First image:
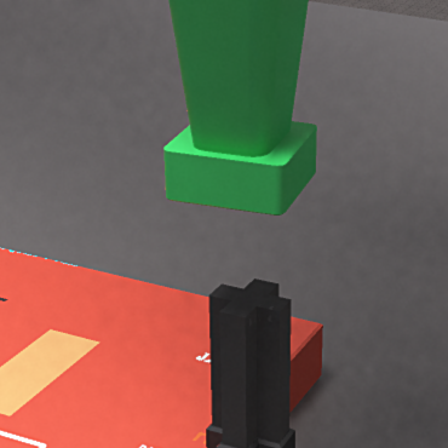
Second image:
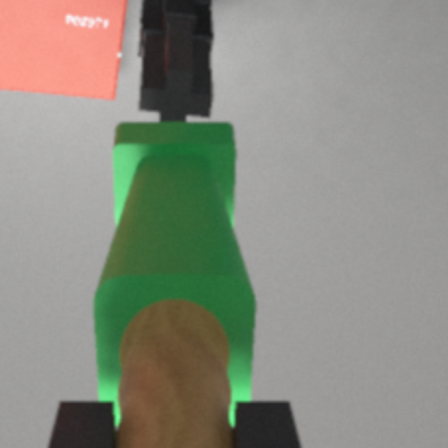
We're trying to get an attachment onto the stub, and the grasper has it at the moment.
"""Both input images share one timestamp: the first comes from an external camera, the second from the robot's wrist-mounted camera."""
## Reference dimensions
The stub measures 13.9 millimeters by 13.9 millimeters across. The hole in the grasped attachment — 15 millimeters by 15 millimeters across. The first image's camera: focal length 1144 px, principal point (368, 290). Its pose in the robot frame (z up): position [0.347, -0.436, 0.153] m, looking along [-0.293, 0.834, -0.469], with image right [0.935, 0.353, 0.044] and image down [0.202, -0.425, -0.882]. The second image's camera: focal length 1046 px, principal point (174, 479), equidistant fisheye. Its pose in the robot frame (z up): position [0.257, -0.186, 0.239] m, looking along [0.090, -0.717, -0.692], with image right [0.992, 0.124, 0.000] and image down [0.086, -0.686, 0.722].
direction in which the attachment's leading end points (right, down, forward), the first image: [-0.04, 0.88, 0.47]
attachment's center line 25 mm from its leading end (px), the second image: (174, 250)
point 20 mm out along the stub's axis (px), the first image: (249, 193)
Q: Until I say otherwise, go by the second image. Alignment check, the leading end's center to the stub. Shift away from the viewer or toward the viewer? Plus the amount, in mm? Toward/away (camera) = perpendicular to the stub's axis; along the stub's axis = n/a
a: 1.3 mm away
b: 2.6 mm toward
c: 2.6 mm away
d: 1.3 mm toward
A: b
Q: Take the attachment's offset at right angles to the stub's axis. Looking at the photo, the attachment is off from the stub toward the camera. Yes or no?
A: No
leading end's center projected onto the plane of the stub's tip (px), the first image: (244, 303)
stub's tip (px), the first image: (250, 297)
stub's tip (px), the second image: (175, 103)
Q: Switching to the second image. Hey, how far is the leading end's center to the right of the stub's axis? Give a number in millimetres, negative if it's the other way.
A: -0.2
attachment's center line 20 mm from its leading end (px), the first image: (242, 68)
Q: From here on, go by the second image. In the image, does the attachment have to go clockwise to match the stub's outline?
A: Yes.
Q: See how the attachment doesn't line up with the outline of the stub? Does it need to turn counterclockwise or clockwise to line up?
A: clockwise
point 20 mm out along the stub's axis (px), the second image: (175, 151)
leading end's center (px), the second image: (174, 171)
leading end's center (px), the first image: (243, 185)
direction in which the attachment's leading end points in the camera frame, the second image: [0.00, -0.72, 0.69]
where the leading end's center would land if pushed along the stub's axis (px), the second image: (174, 115)
